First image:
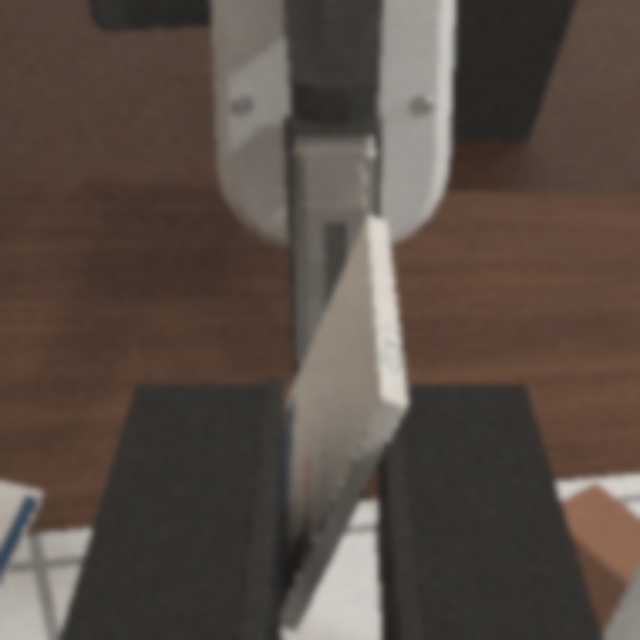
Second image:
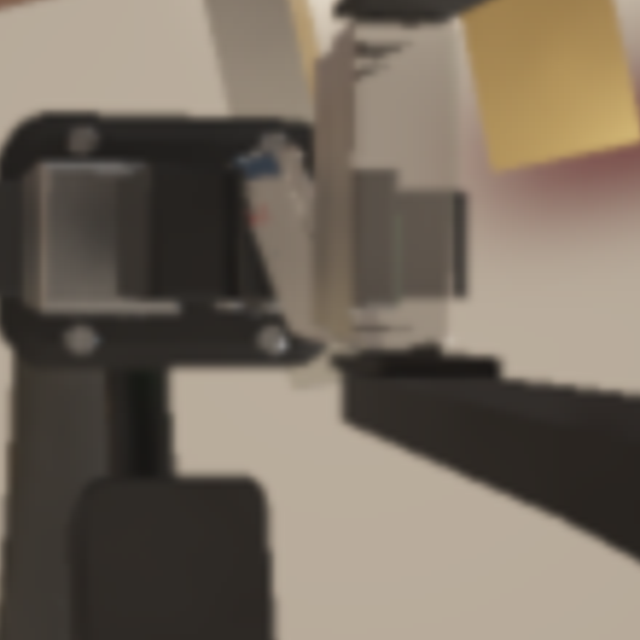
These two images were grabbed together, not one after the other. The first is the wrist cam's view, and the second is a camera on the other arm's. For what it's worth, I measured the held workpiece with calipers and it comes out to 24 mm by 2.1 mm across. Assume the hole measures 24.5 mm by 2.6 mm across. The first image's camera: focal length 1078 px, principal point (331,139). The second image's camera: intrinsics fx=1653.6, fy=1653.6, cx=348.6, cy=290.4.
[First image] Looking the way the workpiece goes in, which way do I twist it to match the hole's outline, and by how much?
Counterclockwise, 20.9°
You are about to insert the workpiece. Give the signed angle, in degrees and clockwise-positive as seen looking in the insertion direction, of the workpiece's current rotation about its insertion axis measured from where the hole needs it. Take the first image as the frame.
+20.9°
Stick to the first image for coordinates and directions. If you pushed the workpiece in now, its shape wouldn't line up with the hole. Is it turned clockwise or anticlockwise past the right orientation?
It's turned clockwise past it.
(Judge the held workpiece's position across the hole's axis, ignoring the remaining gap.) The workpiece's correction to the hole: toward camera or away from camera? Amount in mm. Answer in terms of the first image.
Away from camera, 5.9 mm.
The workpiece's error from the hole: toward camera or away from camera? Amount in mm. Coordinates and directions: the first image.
Toward camera, 5.9 mm.
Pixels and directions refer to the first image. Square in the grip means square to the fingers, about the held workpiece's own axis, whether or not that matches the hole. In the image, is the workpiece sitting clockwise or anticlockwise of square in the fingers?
clockwise
